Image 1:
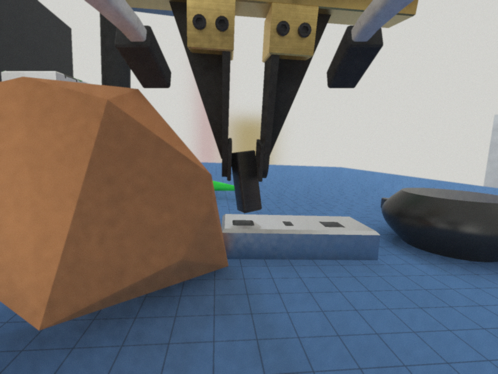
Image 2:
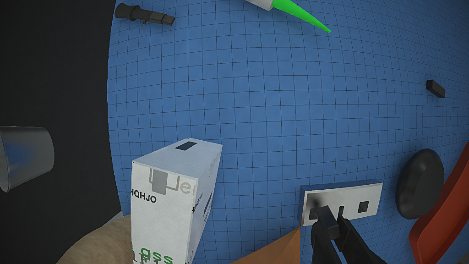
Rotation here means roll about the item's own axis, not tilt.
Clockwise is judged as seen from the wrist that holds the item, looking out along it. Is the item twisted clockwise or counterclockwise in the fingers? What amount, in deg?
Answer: 19.0° counterclockwise
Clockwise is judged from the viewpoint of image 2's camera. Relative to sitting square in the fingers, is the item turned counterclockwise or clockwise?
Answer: Counterclockwise
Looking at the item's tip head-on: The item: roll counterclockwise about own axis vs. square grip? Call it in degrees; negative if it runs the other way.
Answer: -19.0
